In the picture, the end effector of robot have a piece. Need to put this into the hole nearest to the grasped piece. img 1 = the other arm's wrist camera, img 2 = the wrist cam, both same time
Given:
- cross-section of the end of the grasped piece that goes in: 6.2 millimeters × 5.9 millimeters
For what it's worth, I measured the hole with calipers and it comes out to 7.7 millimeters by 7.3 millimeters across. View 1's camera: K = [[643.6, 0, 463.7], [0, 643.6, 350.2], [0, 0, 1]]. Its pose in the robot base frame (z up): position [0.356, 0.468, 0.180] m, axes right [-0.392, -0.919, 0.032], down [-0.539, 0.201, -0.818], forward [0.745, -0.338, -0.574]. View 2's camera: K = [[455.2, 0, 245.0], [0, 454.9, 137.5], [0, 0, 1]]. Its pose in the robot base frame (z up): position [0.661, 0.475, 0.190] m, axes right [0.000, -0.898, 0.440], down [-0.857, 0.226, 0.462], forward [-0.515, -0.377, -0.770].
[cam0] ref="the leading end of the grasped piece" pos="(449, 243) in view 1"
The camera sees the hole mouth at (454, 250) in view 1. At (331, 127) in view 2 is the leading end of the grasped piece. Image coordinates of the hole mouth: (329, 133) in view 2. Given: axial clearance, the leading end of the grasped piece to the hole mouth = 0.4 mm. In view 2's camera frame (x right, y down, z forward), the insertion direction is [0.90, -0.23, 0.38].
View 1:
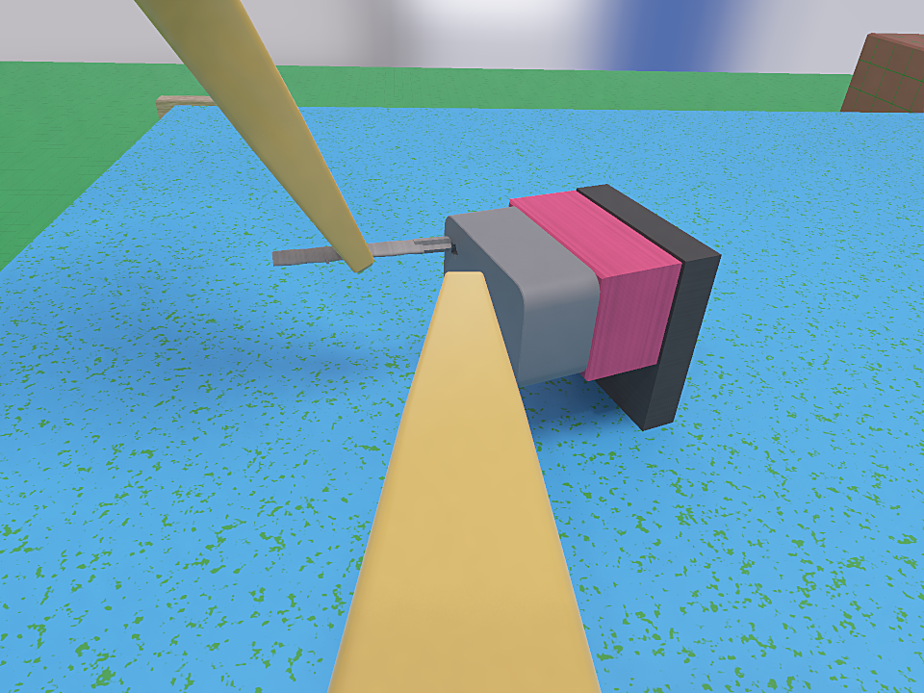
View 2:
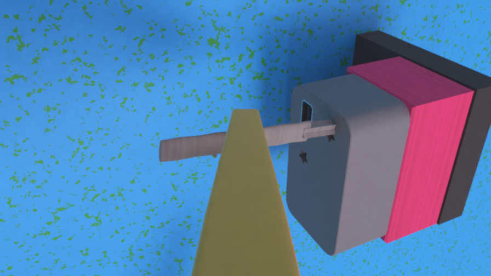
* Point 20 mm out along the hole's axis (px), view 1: (406, 258)
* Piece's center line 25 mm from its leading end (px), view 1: (388, 248)
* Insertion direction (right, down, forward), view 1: [0.92, -0.20, 0.34]
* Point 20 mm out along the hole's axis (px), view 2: (286, 145)
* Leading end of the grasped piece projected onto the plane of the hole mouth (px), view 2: (332, 127)
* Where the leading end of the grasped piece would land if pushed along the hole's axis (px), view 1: (450, 243)
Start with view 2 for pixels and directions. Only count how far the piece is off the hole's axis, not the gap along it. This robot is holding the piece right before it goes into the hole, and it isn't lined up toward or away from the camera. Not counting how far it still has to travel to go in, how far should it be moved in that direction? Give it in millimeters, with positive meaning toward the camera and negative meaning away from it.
-3 mm
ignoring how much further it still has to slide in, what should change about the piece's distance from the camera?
make it farther
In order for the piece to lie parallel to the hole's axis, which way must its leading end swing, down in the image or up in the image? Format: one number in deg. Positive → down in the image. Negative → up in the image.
-5
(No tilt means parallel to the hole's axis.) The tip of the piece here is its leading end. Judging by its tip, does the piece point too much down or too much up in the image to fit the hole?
down
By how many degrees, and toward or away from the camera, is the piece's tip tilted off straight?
5 degrees, away from the camera.
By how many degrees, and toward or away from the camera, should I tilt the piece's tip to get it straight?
5 degrees, toward the camera.
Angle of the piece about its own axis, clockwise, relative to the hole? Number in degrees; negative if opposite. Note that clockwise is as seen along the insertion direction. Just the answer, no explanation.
8
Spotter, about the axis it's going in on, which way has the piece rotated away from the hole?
Clockwise
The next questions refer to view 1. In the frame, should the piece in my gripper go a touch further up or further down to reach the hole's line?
down
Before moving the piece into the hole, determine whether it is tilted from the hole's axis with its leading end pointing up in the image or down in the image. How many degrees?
4° down
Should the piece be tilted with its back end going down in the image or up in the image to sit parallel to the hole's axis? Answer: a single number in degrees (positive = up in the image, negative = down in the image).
-4
